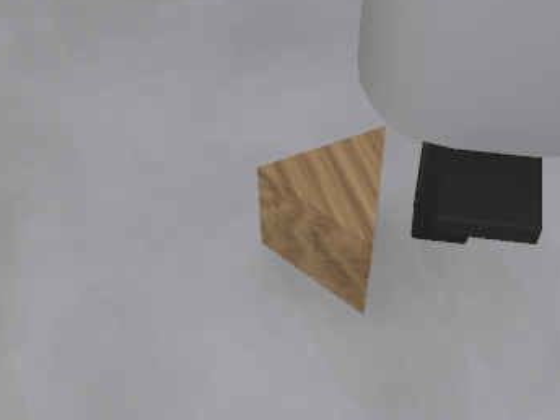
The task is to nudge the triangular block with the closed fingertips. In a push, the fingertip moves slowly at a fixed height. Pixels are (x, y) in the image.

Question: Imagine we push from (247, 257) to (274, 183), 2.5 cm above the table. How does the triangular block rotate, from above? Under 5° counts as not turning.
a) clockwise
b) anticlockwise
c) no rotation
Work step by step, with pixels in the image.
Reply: In the image, it goes mostly up.
The center of mass is at (335, 217). Projected to the push's height, it's at (336, 209).
The push's line passes left of the center of mass.
Pushing up, left of the center of mass, turns it clockwise.
Answer: a
